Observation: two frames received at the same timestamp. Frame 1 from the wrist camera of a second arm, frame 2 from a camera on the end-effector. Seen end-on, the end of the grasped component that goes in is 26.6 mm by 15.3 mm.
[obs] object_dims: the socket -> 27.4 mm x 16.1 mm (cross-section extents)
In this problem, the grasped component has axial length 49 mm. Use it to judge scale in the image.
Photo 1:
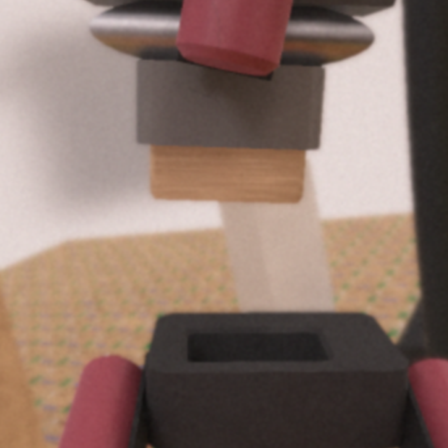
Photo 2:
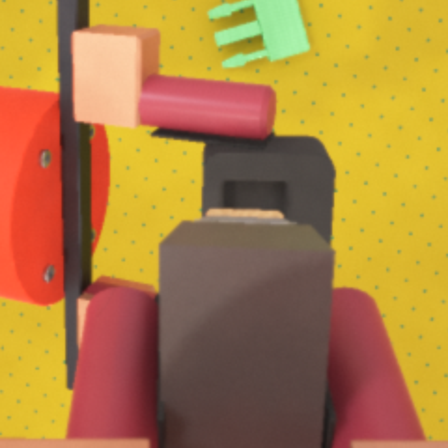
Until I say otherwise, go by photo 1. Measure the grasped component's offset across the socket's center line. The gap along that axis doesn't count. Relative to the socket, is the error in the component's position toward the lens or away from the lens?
Toward the lens
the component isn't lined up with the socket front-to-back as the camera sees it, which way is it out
forward, toward the camera
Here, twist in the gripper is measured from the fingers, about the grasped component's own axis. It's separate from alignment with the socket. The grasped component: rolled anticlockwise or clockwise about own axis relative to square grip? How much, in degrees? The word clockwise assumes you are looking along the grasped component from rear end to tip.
0°
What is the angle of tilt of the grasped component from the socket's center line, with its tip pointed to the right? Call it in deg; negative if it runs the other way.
-2
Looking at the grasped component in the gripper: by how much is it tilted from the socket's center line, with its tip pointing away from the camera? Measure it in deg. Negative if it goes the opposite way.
3
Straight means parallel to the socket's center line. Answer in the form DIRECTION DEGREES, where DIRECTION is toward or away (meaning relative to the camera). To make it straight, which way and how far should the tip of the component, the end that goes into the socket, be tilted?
toward 3
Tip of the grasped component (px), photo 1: [225, 193]
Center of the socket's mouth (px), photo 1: [255, 343]
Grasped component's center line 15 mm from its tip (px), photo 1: [228, 110]
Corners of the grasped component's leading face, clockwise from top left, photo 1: [159, 184], [289, 188], [299, 204], [152, 199]
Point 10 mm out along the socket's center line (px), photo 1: [255, 295]
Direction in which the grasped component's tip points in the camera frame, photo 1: [-0.04, 0.97, 0.25]
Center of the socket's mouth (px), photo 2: [254, 233]
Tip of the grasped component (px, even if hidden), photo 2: [243, 266]
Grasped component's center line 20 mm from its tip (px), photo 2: [242, 318]
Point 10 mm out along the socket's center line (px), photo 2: [257, 250]
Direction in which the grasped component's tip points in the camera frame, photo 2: [0.11, -0.33, 0.94]
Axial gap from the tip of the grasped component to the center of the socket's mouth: 30.7 mm
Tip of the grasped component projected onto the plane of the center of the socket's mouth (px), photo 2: [237, 210]
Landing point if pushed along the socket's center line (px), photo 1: [225, 351]
